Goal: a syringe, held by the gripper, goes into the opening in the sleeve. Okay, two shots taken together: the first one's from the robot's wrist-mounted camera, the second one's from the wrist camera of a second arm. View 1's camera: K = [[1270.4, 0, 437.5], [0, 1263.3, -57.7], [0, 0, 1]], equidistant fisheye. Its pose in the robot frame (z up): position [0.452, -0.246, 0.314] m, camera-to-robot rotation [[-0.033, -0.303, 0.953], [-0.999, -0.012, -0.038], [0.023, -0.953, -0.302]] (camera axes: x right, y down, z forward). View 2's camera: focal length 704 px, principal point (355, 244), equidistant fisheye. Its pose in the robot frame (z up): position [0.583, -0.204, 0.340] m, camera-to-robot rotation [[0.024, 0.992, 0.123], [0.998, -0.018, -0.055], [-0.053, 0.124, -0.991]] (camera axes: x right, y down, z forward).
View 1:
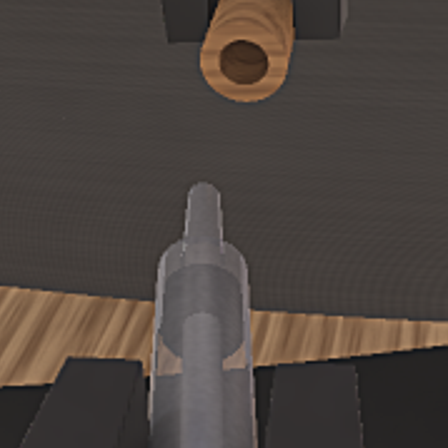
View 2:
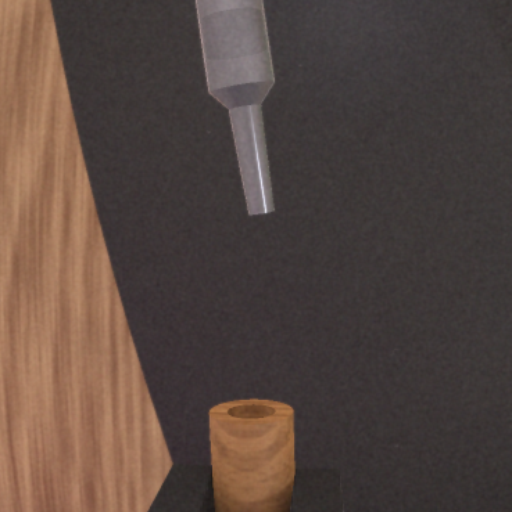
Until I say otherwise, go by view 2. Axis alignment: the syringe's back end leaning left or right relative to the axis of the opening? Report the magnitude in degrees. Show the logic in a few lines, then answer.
Tip at (261, 212)
30 mm back along its center line: (231, 17)
If it were straight, that would be at (263, 18)
The difference has a component of 31.4 px left
At about 6.56 px/mm, that's 31.4 / 6.56 = 4.8 mm
Its back end leans asin(4.8 / 30) = 9° that way, so its tip points right
Answer: left, 9°

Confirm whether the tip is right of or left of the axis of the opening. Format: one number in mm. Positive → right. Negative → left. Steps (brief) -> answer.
Tip at (261, 212), opening at (251, 411)
Gap along the axis ≈ 29.8 mm
Pushed straight in, it lands at (265, 403)
Its miss has a component of 14.0 px right
Scale that way ≈ 6.49 px/mm
Offset = 14.0 / 6.49 = 2.2 mm
Answer: 2.2

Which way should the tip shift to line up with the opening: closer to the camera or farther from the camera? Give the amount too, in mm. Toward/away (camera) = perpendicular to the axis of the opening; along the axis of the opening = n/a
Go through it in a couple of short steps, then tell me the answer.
View 2: tip at (261, 212), opening at (251, 411)
View 1: tip at (204, 196), opening at (243, 62)
Let g be the gap along the axis, d the offset away from view 2's camera, and s the offset to the right in view 2
s ≈ 2.2 mm
In view 2 it looks 29.6 mm out along the axis: 0.95 g + 0.3 d = 29.6
In view 1 it looks 17.7 mm out along the axis: 0.46 g + 0.78 d + 0.42 s = 17.7
Solving: g = 29.9 mm, d = 3.8 mm
Answer: closer, 3.8 mm

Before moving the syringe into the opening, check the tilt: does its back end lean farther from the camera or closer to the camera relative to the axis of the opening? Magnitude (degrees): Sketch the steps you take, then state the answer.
If it were straight, the syringe would be seen about 89° from end-on
It's seen about 85° from end-on
Its back end leans 89 - 85 = 4° closer to the camera, so its tip points farther from the camera
Answer: closer, 4°

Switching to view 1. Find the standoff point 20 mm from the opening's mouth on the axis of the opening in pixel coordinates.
(224, 130)

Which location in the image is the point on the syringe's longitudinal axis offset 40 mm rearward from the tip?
(201, 381)

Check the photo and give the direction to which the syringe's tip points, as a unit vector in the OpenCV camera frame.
[-0.16, -0.27, 0.95]

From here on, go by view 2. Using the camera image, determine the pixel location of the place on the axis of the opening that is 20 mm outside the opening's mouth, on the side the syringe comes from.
(247, 280)

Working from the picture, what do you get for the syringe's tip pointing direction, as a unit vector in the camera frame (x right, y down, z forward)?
[0.15, 0.98, 0.15]

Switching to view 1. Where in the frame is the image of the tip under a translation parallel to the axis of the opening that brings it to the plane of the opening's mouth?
(235, 88)

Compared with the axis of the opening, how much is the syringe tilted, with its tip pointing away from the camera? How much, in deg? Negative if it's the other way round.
7

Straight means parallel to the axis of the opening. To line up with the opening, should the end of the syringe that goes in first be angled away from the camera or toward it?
toward
